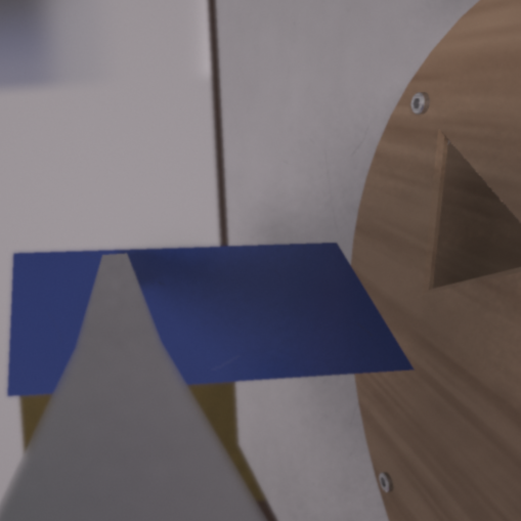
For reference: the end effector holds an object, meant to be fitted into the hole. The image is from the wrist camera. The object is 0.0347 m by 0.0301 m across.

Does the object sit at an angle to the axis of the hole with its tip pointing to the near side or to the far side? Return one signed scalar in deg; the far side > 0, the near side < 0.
8
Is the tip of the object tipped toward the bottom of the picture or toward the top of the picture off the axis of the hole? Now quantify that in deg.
down, 1°
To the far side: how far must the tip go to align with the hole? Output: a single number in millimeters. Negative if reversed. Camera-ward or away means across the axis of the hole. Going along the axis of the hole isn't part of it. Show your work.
Tip at (353, 326), hole at (463, 227)
Gap along the axis ≈ 19.9 mm
Pushed straight in, it lands at (440, 321)
Its miss has a component of 36.8 px to the far side
Scale that way ≈ 2.94 px/mm
Offset = 36.8 / 2.94 = 12.5 mm
=> -12.5
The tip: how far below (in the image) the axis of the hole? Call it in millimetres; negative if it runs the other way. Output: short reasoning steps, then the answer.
Tip at (353, 326), hole at (463, 227)
Gap along the axis ≈ 19.9 mm
Pushed straight in, it lands at (440, 321)
Its miss has a component of 92.3 px toward the bottom of the picture
Scale that way ≈ 4.63 px/mm
Offset = 92.3 / 4.63 = 19.9 mm
=> 19.9
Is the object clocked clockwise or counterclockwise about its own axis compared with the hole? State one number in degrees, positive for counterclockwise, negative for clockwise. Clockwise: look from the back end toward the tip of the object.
2
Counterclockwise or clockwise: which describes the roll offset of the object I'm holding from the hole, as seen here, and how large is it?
Counterclockwise, 2°.
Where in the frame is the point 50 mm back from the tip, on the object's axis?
(137, 338)
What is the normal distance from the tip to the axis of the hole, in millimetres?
23.5 mm
